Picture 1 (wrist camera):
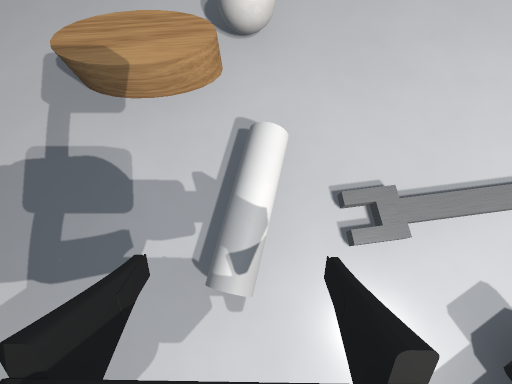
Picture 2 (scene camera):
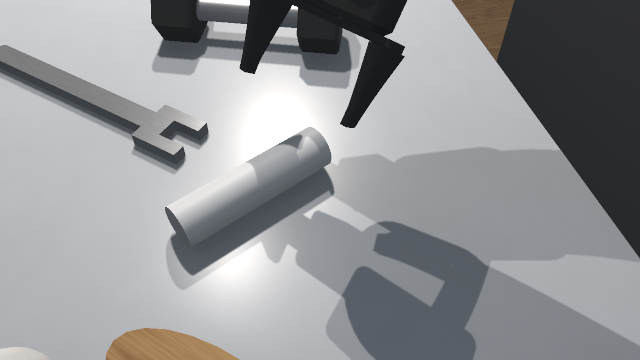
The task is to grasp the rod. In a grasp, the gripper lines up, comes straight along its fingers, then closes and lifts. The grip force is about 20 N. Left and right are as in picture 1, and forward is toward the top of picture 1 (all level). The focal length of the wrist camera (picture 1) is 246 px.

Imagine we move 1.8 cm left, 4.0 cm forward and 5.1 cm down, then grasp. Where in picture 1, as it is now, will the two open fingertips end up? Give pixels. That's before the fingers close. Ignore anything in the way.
(159, 210) and (277, 212)

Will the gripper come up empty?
No.

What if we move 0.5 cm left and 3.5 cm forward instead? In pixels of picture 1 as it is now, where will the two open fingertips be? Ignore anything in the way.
(147, 196) and (310, 198)

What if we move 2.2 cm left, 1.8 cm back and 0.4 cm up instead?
(91, 304) and (283, 307)

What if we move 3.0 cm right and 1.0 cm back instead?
(207, 287) and (389, 289)

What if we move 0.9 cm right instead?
(165, 264) and (342, 267)

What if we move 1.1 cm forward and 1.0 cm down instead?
(158, 244) and (318, 246)

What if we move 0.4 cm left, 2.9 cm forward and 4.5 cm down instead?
(175, 223) and (299, 225)

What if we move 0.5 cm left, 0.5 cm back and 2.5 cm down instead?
(155, 274) and (305, 276)

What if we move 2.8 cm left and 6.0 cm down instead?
(144, 266) and (264, 268)
